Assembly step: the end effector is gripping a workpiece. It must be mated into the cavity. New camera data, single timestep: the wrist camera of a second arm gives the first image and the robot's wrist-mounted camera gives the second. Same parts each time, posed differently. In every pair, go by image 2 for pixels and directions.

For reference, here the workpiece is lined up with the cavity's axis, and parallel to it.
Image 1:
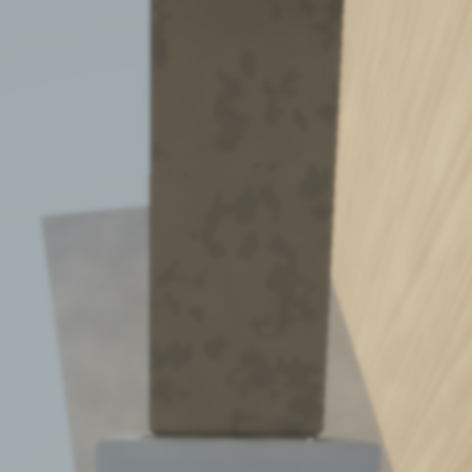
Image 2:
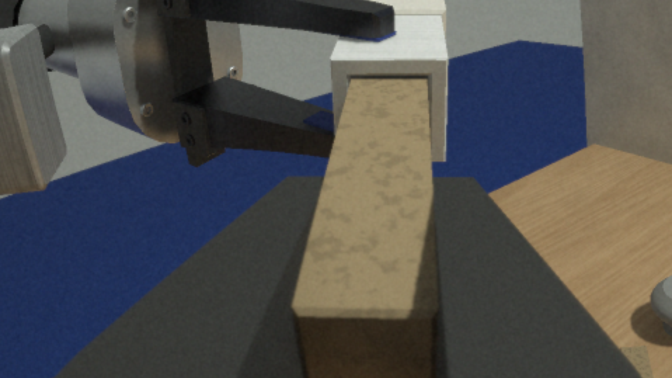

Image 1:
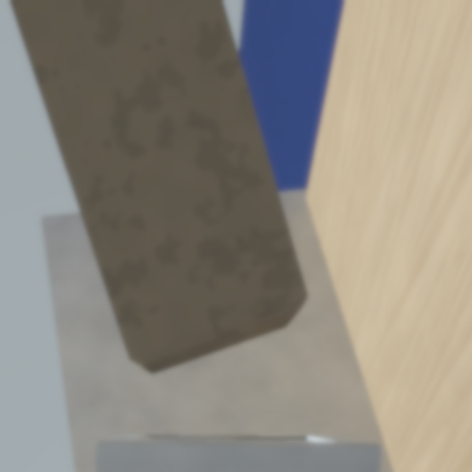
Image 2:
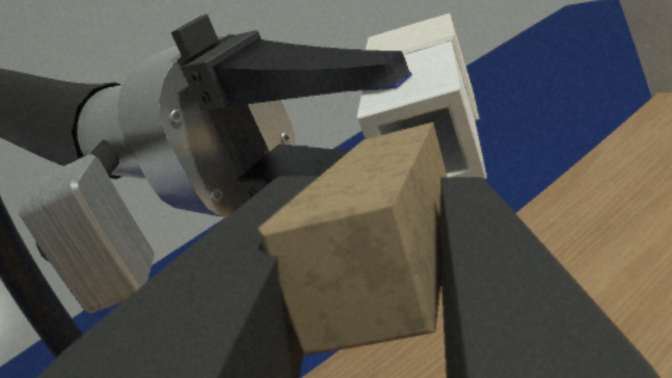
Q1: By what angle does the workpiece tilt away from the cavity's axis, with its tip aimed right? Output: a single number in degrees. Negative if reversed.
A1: 5
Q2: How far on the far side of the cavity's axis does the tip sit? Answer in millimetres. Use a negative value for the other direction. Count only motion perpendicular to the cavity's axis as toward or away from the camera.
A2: -0.5
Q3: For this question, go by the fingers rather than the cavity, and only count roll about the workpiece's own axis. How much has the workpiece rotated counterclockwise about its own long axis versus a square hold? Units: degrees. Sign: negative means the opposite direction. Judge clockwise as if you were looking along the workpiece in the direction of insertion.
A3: 15
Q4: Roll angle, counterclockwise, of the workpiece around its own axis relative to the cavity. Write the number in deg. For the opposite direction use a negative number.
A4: -2
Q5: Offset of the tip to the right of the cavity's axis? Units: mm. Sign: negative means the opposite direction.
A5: -4.1
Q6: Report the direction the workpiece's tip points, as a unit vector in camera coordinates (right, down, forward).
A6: [0.08, -0.15, 0.98]
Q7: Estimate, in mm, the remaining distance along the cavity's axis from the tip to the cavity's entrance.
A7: 9.6 mm

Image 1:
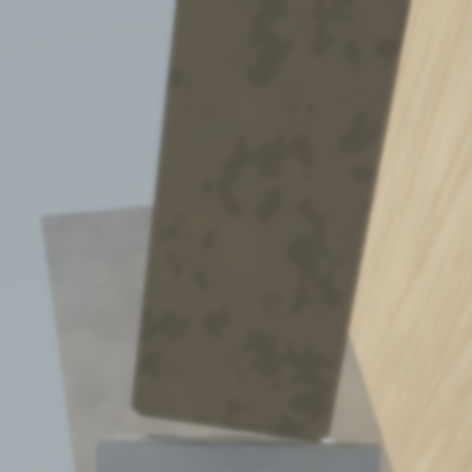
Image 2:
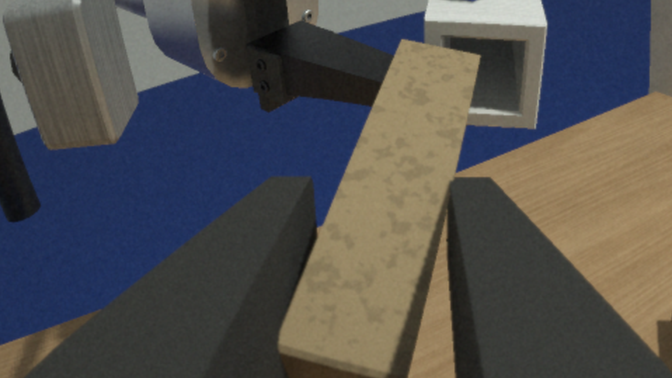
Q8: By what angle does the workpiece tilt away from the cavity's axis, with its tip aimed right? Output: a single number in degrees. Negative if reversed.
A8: 6
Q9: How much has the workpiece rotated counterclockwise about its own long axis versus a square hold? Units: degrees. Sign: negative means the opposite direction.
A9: -6
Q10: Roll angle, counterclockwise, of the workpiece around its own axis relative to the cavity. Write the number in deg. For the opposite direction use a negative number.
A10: -8
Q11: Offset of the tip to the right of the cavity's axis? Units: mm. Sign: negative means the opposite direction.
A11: -10.6
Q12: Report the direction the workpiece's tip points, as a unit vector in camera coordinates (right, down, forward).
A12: [0.20, -0.65, 0.73]
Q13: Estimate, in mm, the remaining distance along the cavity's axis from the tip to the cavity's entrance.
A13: 1.9 mm

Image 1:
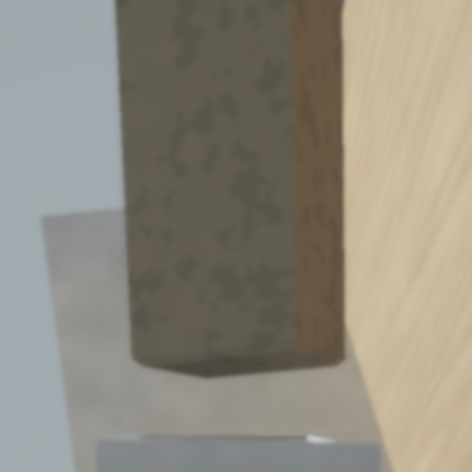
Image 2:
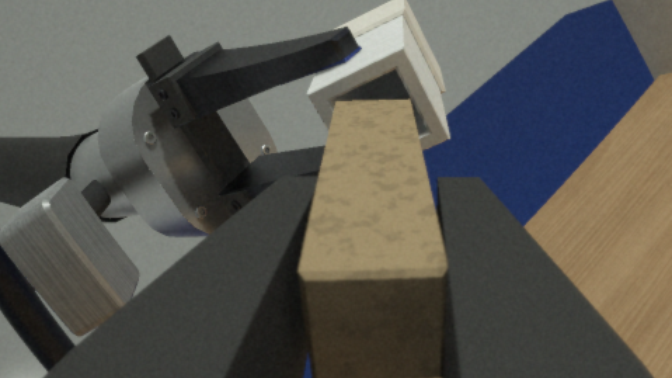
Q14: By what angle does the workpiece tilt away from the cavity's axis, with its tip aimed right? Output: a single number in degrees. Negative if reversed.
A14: -2
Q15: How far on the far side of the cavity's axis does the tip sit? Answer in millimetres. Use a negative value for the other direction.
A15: 1.8
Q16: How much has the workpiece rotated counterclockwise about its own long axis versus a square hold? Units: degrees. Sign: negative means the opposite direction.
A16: 0
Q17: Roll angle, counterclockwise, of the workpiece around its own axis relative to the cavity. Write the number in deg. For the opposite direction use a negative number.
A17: -26
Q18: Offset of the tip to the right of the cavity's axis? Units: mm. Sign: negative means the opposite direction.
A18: -1.0
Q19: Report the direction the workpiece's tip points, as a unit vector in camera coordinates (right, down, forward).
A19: [-0.07, -0.34, 0.94]
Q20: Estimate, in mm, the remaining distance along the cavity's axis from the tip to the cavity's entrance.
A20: 7.6 mm

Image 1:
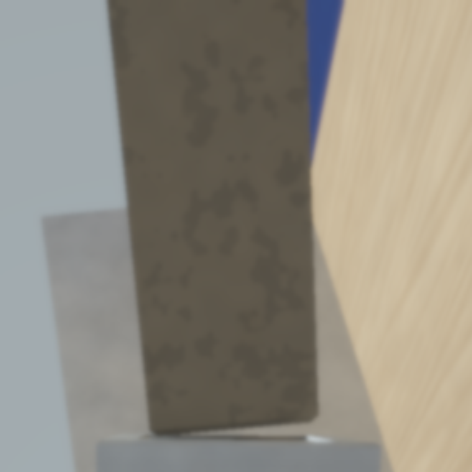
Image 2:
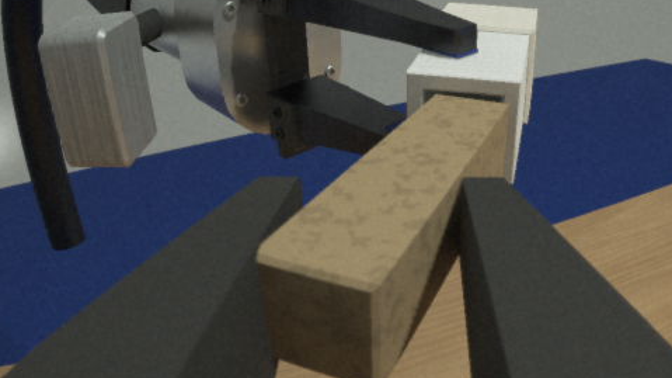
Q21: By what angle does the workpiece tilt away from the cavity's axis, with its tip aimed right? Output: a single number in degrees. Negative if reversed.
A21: 8
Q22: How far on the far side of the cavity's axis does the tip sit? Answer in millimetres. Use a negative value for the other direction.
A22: -0.7
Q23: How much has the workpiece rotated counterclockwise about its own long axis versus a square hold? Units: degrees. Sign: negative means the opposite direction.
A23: -2
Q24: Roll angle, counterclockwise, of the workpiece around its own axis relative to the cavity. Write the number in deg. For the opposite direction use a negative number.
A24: 0
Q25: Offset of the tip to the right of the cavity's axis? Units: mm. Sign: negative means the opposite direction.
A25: 2.5
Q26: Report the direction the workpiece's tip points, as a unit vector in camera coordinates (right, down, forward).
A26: [0.34, -0.34, 0.88]
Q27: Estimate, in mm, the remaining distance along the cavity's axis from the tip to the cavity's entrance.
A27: 1.9 mm

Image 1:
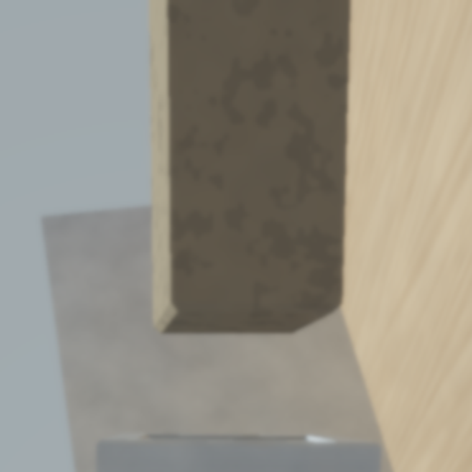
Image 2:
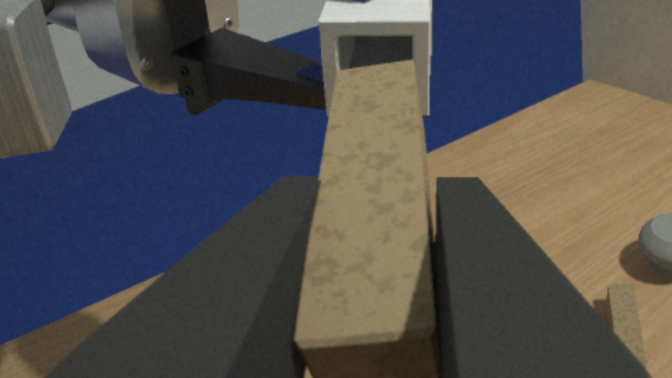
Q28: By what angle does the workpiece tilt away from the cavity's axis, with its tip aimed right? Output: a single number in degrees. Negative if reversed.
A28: -2
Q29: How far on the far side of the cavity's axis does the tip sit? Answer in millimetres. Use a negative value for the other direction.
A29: 0.5
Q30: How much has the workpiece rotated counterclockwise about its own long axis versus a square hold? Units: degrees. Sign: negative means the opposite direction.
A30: 8
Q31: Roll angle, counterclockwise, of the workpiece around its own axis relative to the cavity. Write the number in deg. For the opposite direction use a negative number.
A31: 8
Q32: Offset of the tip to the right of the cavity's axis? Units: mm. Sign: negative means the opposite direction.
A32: 2.2
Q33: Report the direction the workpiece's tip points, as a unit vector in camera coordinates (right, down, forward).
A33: [-0.04, -0.55, 0.84]
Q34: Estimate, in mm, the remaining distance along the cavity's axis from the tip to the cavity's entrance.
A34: 12.3 mm
